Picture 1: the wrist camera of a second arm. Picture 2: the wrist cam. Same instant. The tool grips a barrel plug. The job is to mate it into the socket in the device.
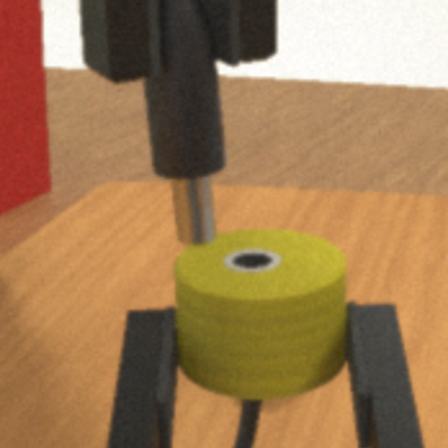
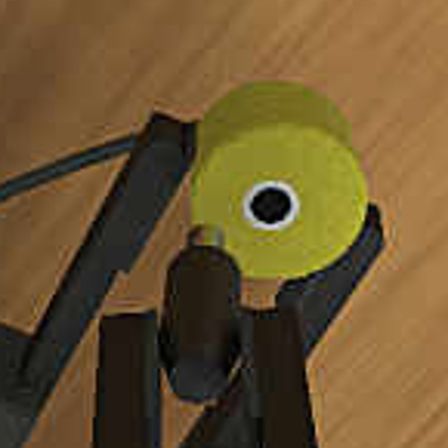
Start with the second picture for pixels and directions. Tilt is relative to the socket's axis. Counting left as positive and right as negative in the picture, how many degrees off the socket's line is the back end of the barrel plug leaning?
3°
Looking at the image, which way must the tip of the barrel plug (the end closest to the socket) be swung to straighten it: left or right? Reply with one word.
left
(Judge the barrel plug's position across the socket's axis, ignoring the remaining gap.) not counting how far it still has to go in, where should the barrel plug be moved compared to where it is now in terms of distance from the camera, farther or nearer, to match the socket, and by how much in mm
nearer, 1.1 mm
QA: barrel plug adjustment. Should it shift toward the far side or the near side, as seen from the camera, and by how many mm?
Near side, 1.1 mm
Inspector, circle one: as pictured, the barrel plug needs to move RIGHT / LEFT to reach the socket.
Right
